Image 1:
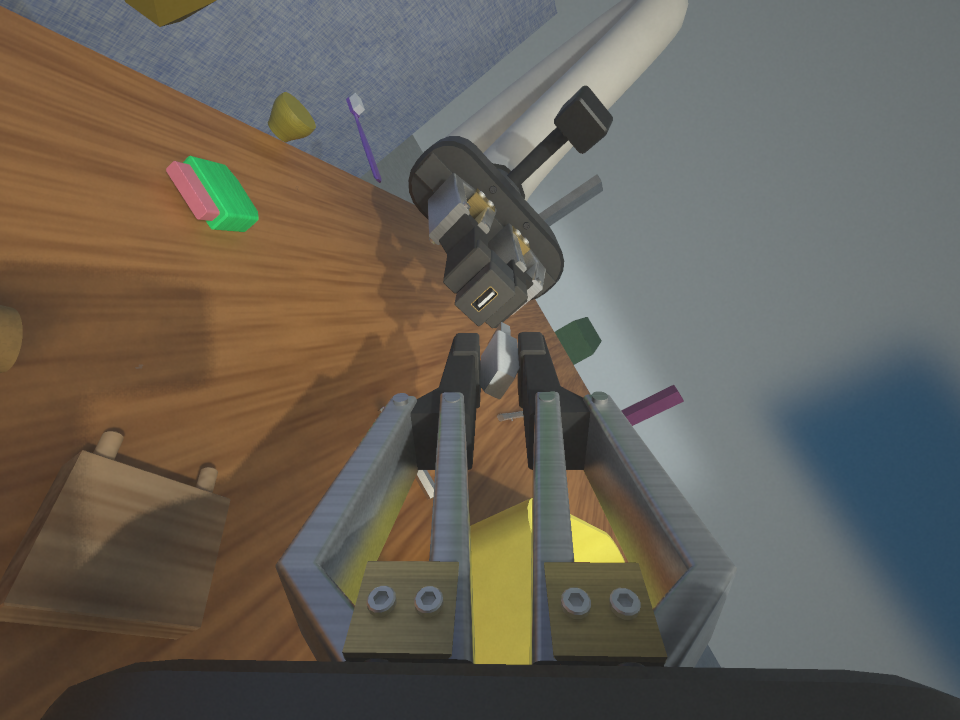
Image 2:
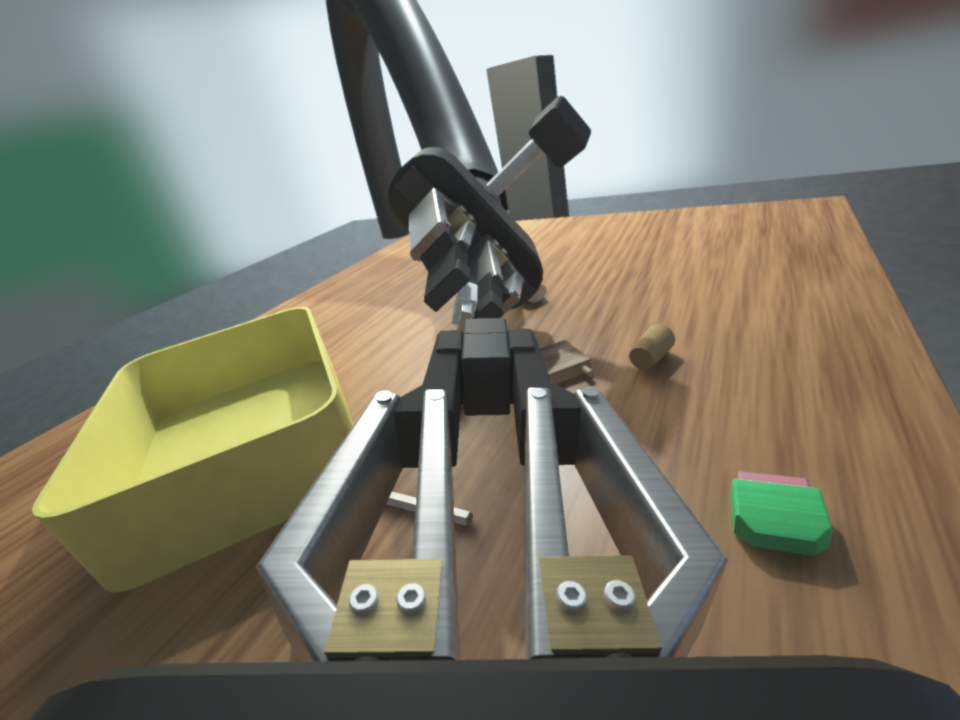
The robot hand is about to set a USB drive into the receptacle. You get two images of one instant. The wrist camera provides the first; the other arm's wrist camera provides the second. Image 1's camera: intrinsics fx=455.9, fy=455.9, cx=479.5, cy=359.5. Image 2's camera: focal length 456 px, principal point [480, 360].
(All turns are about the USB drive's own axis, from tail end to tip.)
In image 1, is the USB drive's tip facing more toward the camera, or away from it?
Away
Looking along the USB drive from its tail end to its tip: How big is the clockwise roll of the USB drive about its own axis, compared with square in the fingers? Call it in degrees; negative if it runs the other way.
30.4
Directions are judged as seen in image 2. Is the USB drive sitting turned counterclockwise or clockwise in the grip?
Counterclockwise
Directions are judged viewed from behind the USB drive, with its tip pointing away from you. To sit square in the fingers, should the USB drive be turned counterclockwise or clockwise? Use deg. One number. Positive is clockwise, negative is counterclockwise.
-30.4
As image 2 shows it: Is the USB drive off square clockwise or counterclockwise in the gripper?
Counterclockwise
